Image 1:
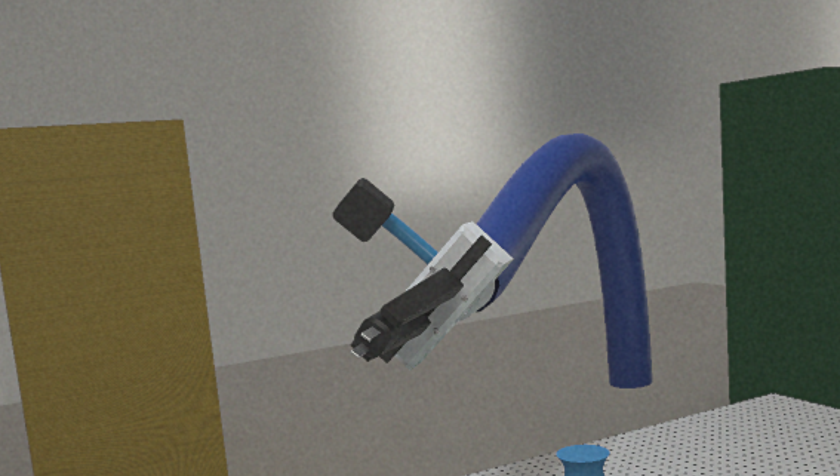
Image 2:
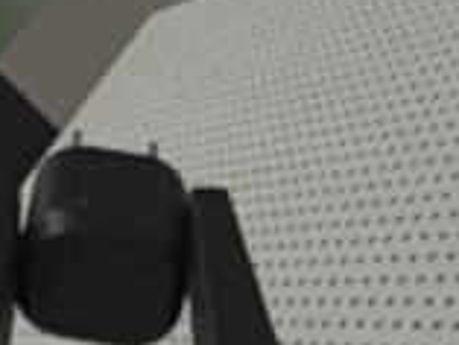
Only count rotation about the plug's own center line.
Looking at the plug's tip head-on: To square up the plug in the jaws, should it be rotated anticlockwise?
No
